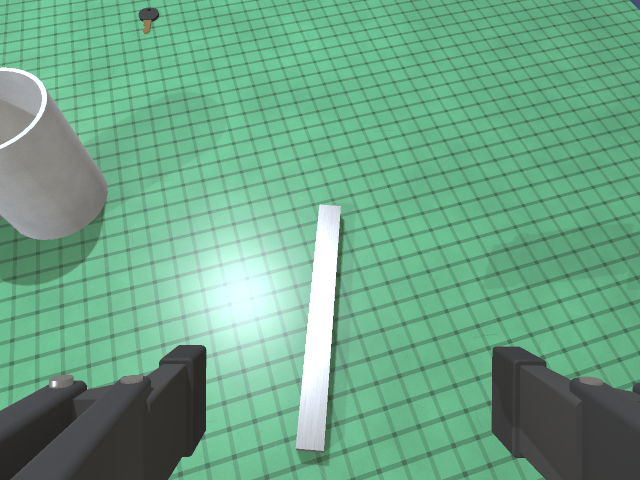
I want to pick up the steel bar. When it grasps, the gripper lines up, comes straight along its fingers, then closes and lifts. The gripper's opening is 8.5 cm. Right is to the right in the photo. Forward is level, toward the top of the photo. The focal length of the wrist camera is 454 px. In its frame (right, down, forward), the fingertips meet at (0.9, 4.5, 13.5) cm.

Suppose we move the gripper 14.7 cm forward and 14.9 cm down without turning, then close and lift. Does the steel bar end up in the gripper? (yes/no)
yes
